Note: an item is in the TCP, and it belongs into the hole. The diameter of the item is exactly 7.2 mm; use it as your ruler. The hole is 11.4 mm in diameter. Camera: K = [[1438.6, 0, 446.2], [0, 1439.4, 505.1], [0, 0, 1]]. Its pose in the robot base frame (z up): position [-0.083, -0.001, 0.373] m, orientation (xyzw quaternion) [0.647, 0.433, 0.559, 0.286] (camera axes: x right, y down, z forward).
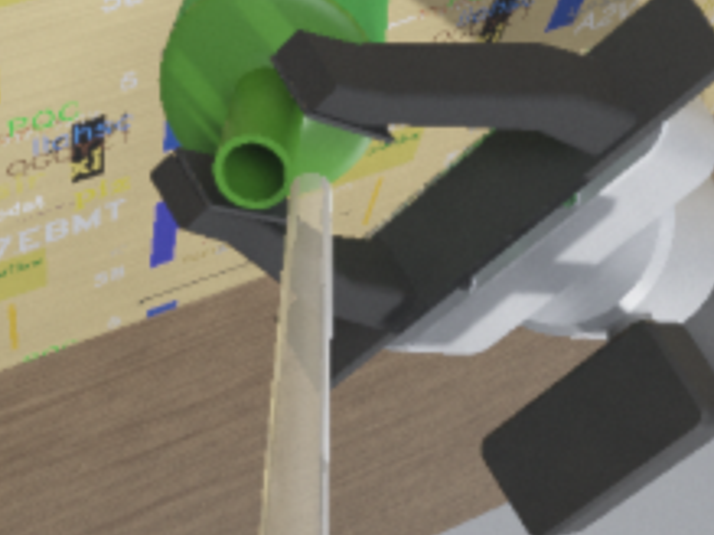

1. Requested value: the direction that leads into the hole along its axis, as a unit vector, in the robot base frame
[0.61, 0.37, -0.70]
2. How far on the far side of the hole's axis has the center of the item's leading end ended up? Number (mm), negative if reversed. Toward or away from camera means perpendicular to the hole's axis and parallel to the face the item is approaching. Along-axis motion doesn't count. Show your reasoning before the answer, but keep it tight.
Leading end at (311, 192), hole at (253, 172)
Gap along the axis ≈ 11.9 mm
Pushed straight in, it lands at (315, 162)
Its miss has a component of 22.4 px toward the camera
Scale that way ≈ 5.18 px/mm
Offset = 22.4 / 5.18 = 4.3 mm
Answer: -4.3
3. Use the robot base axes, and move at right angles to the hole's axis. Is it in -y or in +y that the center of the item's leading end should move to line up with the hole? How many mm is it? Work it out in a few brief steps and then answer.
Move right ≈ -10.3 mm, along [0.19, 0.79, 0.58]
Move away from the camera ≈ 4.3 mm, along [0.77, -0.49, 0.41]
y: -10.3 × 0.79 + 4.3 × -0.49 = -10.2 mm
Answer: -y, 10.2 mm
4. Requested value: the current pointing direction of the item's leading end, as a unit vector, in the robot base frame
[0.71, 0.28, -0.65]
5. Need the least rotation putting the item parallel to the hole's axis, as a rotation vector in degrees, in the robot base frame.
[3, 6, 5]
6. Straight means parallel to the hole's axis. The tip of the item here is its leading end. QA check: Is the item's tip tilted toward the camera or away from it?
The tip is tilted 8° away from the camera.
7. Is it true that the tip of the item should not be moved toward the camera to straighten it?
No
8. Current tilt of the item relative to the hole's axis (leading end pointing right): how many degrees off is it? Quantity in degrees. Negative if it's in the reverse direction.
-1
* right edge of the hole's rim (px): (285, 179)
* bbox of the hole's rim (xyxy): [221, 142, 285, 201]
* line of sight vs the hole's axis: 26 degrees
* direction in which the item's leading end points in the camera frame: [-0.06, -0.51, 0.86]
